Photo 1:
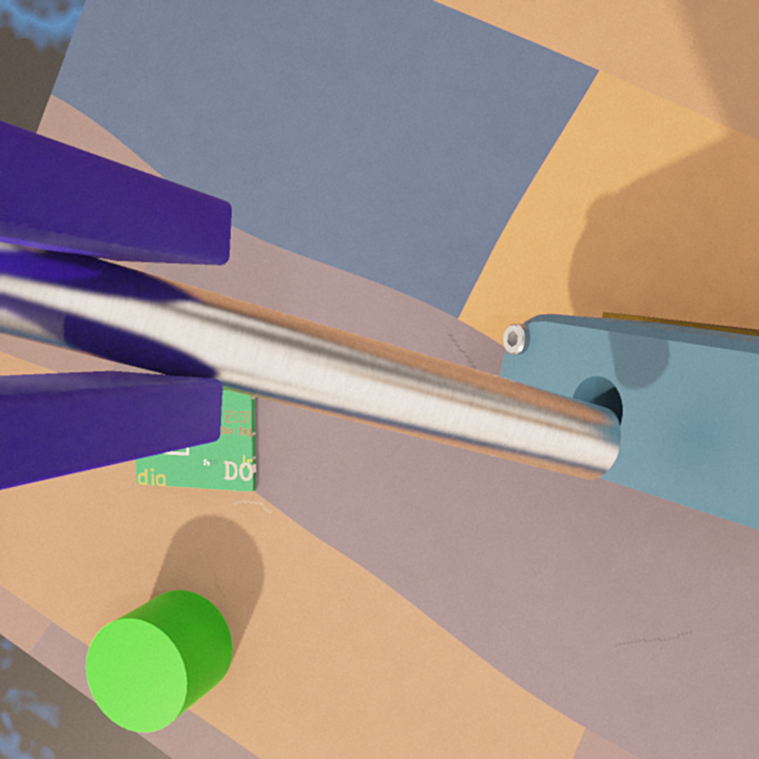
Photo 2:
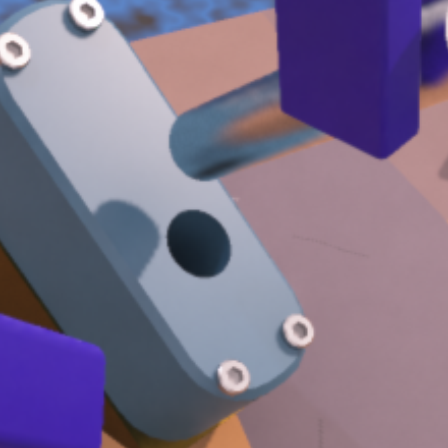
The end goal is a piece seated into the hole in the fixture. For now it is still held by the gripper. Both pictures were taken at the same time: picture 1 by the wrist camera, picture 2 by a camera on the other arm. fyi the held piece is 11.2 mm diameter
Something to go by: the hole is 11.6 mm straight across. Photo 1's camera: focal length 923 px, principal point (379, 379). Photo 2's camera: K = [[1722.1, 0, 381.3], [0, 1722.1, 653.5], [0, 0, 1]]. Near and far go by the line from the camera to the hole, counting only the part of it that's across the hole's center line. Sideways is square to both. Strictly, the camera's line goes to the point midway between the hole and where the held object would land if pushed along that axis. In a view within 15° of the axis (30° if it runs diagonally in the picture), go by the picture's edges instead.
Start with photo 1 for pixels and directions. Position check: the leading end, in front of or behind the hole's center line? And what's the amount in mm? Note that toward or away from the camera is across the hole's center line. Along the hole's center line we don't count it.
in front, 10.8 mm
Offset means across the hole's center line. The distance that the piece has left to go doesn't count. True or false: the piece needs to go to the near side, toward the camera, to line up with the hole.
False
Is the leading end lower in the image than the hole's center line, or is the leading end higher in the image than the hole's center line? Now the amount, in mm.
lower, 5.2 mm
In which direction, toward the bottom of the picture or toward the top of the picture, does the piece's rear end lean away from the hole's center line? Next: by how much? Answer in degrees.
up, 13°
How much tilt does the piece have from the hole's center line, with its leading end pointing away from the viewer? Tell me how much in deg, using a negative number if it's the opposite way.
-8
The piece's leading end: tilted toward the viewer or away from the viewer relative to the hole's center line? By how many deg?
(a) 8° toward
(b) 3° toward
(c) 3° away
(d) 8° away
a
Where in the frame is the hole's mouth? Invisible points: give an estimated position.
(596, 410)
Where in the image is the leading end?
(594, 443)
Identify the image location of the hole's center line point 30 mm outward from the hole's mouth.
(458, 410)
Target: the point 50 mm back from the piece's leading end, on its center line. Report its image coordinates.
(292, 361)
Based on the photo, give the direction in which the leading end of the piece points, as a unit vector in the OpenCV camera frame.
[0.87, 0.24, 0.43]
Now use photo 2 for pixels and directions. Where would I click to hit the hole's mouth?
(199, 243)
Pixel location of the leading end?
(202, 144)
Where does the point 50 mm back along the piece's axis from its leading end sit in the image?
(343, 89)
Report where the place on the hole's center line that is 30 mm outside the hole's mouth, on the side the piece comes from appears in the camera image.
(283, 174)
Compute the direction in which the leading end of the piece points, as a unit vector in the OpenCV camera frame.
[-0.46, -0.12, 0.88]
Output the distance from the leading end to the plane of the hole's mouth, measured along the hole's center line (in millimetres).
12.4 mm
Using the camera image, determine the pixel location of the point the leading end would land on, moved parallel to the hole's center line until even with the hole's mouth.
(170, 174)
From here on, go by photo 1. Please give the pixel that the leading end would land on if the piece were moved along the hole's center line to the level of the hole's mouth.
(648, 441)
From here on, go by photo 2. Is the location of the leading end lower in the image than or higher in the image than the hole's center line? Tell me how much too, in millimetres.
higher, 11.2 mm
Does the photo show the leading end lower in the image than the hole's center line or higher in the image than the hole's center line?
higher
